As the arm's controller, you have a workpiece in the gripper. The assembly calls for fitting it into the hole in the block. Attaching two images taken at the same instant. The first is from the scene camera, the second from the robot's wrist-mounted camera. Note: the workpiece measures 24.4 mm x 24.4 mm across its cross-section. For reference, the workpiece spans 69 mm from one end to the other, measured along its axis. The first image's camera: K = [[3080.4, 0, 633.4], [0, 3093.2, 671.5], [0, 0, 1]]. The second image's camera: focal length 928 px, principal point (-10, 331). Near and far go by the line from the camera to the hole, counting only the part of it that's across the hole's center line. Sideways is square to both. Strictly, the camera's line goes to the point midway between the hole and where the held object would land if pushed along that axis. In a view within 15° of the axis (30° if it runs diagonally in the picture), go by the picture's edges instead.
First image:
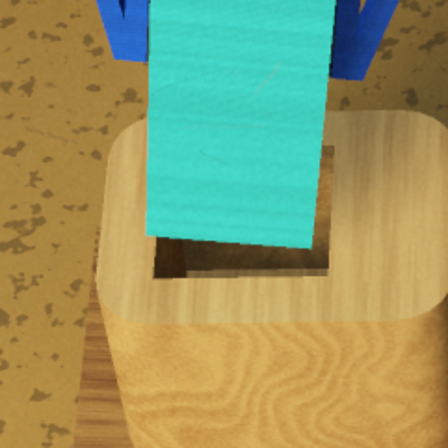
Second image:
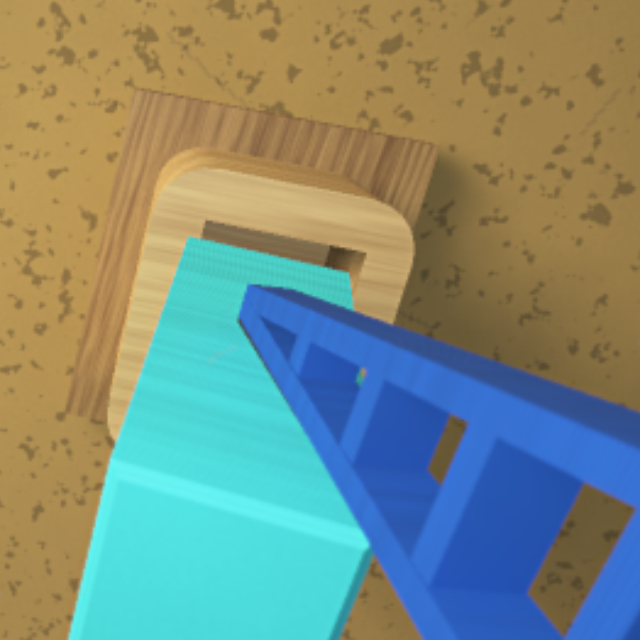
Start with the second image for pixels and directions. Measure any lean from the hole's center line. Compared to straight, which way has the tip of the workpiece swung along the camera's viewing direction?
Toward the camera
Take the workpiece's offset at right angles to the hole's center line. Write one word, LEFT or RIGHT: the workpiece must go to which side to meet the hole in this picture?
RIGHT
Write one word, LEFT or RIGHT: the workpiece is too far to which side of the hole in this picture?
LEFT
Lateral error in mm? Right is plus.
-3.1 mm
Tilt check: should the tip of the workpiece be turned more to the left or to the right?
left
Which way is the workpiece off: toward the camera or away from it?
Toward the camera, 2.4 mm.
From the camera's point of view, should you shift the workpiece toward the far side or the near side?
The far side
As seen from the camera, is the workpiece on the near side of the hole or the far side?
near
